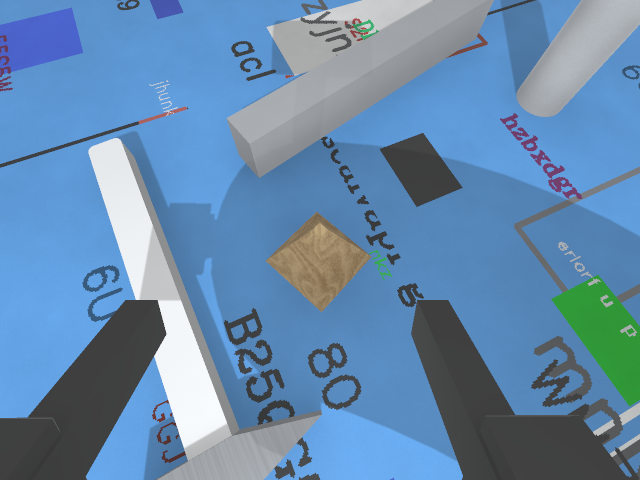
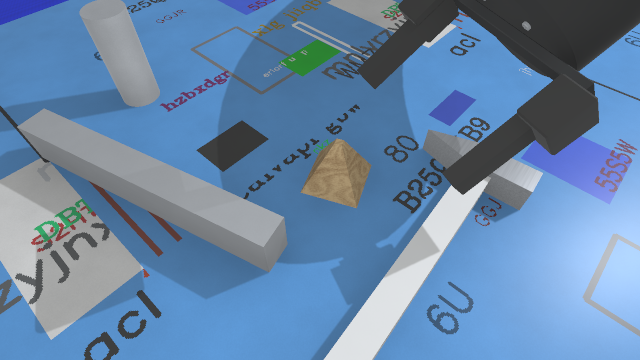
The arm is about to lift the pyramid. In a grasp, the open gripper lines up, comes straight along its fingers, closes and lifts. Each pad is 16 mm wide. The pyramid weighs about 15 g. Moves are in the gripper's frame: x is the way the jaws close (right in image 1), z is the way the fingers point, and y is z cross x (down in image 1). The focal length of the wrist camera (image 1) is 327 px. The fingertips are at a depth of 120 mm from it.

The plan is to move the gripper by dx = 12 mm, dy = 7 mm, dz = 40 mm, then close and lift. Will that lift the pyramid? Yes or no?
No
